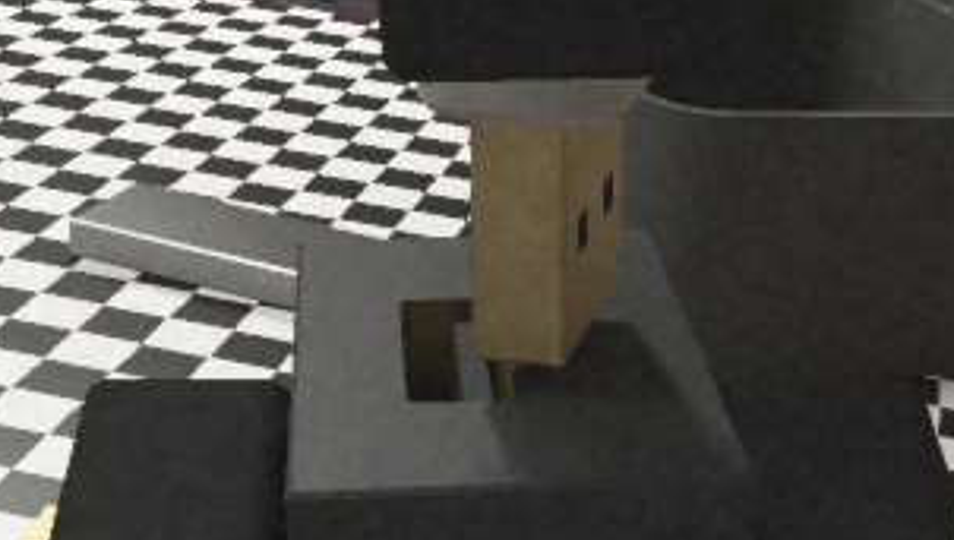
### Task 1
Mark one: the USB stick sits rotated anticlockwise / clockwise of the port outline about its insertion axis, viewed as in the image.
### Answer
clockwise
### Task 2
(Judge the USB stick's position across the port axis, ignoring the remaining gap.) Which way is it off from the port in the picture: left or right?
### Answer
Right
